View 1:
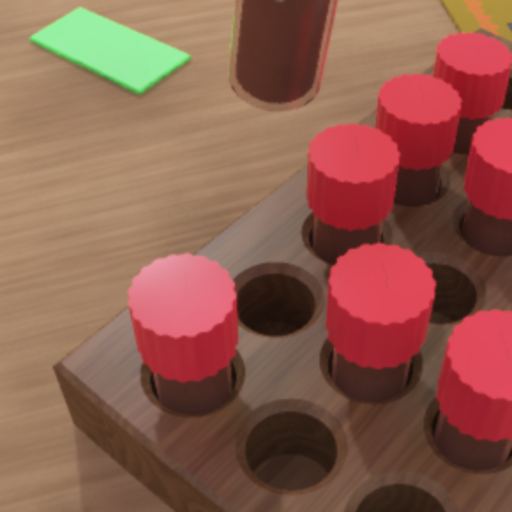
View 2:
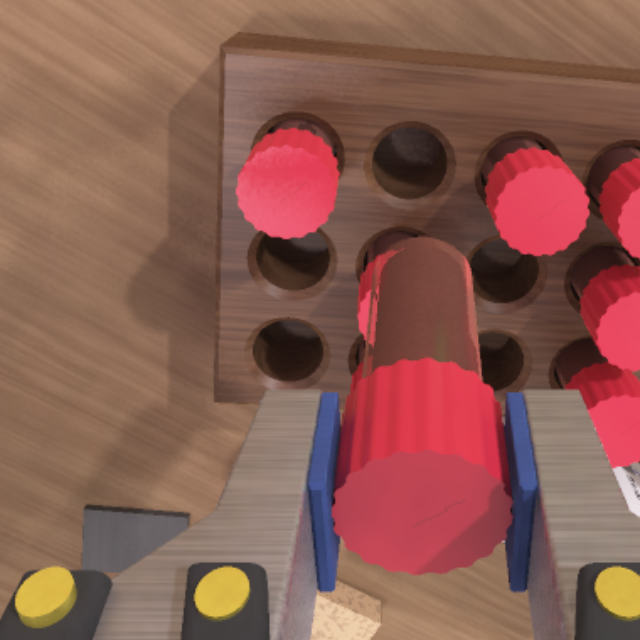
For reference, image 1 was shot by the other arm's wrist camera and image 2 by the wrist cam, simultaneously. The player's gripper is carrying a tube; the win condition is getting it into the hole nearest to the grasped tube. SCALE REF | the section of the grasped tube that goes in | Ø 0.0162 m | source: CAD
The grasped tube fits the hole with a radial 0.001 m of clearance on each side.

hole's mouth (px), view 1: (275, 298)
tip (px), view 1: (274, 81)
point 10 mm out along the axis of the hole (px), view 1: (275, 269)
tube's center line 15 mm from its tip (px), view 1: (283, 15)
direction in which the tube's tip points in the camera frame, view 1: [-0.17, 0.64, 0.75]
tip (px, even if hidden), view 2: (422, 275)
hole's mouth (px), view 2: (410, 166)
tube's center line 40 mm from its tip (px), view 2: (422, 471)
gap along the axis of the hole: 60.2 mm
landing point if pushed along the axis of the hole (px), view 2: (406, 167)
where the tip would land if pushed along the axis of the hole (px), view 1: (273, 302)

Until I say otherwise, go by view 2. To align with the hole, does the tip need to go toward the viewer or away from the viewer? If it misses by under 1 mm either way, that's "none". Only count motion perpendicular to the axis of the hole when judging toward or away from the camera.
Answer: none

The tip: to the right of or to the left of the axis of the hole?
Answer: left

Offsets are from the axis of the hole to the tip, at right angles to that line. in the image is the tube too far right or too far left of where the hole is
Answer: too far left

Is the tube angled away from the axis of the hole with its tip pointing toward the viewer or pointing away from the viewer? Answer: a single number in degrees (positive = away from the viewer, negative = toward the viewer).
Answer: -8.8

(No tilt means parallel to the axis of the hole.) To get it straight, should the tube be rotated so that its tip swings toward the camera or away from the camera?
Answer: Away from the camera

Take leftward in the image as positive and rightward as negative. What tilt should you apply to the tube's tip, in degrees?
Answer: 4.9°

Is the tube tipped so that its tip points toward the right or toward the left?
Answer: Its tip points toward the right.

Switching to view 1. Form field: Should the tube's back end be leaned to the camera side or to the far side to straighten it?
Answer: The back end should be leaned 8.4° to the far side.
